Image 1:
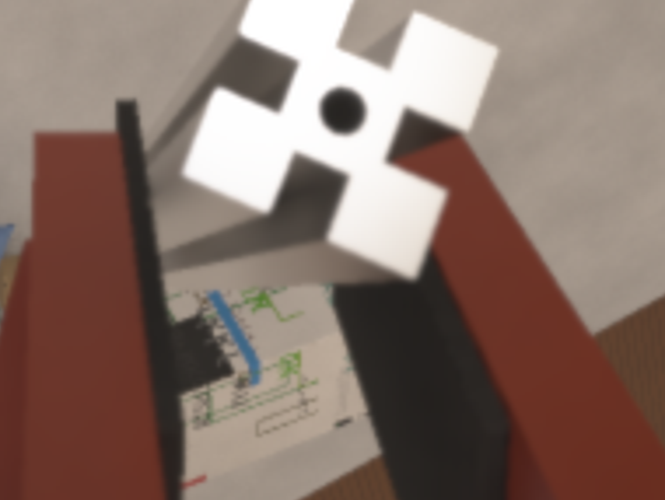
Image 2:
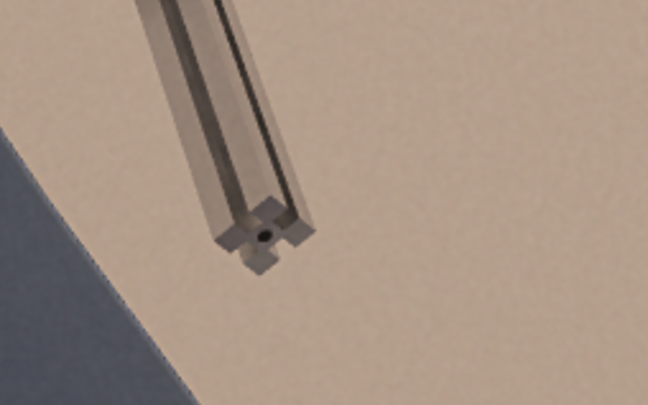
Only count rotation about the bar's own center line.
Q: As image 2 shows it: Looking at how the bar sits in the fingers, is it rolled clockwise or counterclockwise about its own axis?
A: counterclockwise
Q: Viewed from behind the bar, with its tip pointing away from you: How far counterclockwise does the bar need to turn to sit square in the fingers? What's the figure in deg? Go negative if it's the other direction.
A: 24
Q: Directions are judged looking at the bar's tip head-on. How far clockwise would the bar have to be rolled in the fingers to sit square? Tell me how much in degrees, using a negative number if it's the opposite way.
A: 24
